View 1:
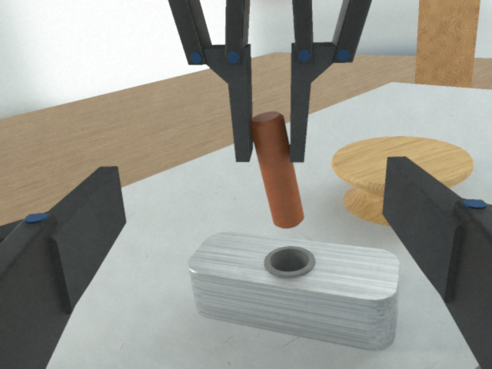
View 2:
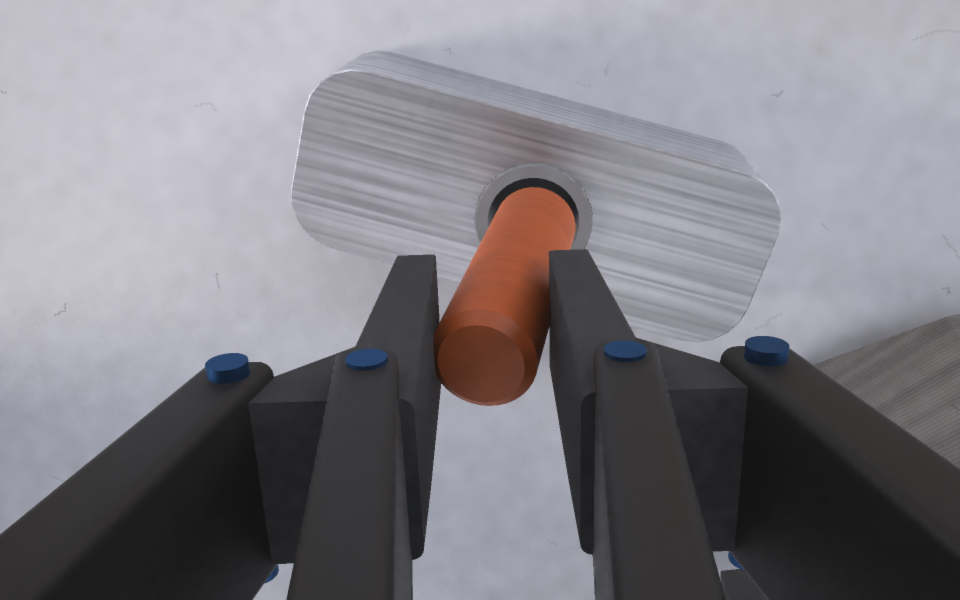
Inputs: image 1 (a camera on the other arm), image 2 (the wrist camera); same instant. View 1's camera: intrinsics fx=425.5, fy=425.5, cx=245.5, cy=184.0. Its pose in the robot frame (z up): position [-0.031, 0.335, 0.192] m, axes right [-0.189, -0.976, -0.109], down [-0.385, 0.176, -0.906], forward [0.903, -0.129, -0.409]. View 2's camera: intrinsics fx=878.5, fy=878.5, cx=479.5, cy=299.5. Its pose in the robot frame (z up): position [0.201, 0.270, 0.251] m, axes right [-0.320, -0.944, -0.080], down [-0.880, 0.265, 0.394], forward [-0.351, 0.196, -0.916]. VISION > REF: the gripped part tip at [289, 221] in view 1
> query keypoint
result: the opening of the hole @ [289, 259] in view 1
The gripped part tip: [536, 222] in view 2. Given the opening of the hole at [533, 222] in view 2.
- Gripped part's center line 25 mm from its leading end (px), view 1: [279, 177]
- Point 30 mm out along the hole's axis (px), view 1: [285, 207]
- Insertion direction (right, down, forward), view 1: [0.11, 0.91, 0.41]
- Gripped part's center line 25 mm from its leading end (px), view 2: [515, 274]
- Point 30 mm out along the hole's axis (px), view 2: [529, 272]
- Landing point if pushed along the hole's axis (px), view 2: [538, 195]
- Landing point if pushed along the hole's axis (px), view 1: [291, 252]
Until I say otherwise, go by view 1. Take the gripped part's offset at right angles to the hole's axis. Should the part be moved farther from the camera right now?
No
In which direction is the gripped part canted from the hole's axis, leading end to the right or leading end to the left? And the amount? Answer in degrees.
7 deg right
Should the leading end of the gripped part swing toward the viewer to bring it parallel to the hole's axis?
Yes
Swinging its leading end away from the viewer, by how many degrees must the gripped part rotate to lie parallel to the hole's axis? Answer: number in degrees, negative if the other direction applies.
-2
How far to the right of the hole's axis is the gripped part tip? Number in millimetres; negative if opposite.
+1
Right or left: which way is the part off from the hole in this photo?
It's off to the right.
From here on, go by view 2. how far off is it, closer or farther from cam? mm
closer, 6 mm
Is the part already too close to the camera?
Yes
